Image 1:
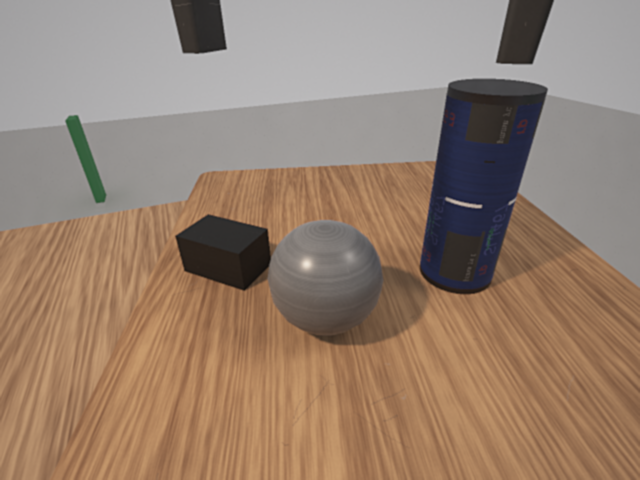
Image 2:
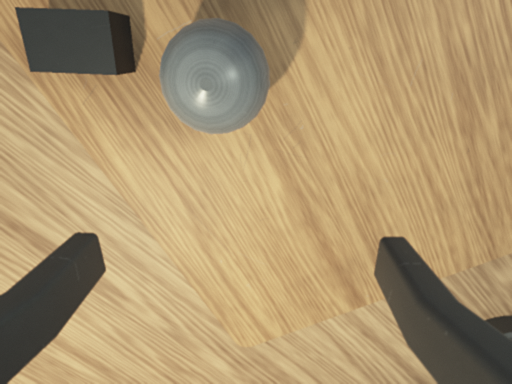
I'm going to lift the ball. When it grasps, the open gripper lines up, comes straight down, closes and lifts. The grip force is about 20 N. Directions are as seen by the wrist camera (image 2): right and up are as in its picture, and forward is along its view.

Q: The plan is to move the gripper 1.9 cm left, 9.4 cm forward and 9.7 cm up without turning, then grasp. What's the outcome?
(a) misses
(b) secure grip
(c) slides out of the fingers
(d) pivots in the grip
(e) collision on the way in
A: b

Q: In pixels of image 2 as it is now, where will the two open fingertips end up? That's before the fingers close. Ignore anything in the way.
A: (144, 72) and (289, 72)

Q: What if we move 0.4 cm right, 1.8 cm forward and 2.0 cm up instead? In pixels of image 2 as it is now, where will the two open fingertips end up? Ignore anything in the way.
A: (134, 193) and (368, 195)

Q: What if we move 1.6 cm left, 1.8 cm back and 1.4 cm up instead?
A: (14, 216) and (343, 220)

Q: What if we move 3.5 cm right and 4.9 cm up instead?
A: (203, 110) and (481, 109)

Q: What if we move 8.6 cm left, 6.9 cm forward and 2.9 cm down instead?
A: (8, 282) and (171, 285)

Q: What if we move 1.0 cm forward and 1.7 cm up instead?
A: (116, 203) and (365, 205)

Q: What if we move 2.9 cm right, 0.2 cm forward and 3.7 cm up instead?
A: (189, 144) and (461, 145)

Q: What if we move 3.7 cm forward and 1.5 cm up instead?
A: (141, 204) and (345, 206)

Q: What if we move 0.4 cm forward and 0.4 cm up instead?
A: (107, 240) and (372, 244)
